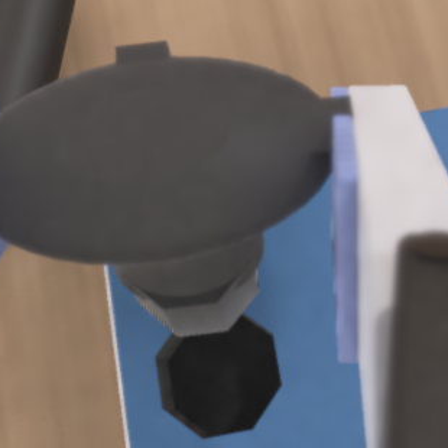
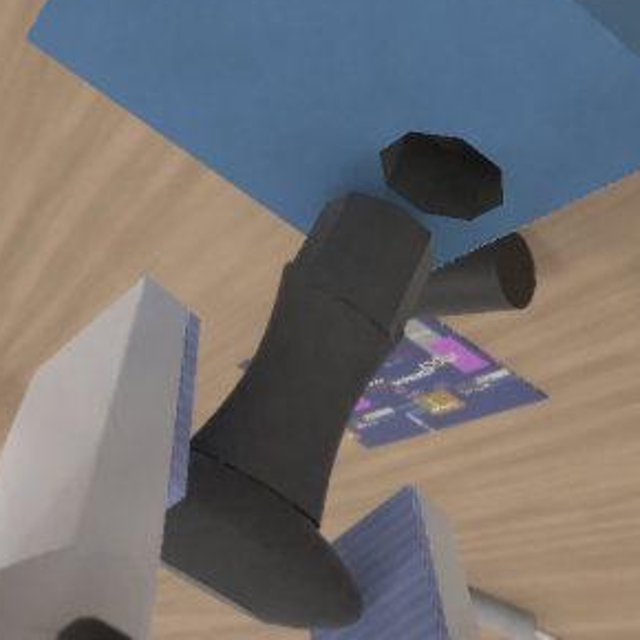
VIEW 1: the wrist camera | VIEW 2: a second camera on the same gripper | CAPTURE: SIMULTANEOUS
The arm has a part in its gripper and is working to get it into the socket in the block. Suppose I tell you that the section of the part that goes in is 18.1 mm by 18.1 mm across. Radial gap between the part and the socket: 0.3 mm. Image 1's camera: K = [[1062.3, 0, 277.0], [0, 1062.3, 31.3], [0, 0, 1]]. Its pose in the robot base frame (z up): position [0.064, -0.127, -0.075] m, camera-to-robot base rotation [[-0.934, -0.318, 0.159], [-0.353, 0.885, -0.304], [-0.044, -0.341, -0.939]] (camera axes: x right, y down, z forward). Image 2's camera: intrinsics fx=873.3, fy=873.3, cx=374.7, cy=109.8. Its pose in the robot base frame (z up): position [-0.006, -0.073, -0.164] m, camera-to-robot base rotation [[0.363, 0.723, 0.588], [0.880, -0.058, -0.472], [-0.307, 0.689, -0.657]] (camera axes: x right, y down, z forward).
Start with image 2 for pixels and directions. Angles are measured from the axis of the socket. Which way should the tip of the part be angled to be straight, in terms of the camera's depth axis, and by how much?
Away from the camera, 7.5°
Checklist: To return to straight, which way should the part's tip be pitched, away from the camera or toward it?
The tip should be pitched 7.5° away from the camera.
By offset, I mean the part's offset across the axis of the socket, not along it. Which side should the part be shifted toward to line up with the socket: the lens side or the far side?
the lens side
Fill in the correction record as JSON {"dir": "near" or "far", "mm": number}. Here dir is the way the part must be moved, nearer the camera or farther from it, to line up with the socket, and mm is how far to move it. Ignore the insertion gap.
{"dir": "near", "mm": 12.8}
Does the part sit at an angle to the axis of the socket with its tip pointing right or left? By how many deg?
Right, 5.1°
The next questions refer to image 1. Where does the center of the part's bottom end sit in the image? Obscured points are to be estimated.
[199, 276]
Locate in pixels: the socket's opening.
[218, 370]
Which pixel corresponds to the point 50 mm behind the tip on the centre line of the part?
[149, 153]
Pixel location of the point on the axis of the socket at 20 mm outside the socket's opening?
[203, 364]
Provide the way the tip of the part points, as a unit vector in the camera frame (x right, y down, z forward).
[0.05, 0.48, 0.87]
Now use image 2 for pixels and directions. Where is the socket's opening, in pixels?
[441, 177]
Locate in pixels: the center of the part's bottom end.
[382, 227]
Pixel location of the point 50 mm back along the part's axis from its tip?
[224, 542]
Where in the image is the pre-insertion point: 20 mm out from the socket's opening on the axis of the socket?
[403, 287]
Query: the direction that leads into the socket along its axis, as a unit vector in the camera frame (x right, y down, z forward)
[0.31, -0.69, 0.66]
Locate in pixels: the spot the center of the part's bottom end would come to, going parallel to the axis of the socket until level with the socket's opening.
[388, 211]
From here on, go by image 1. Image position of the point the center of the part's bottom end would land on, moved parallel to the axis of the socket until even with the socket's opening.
[201, 279]
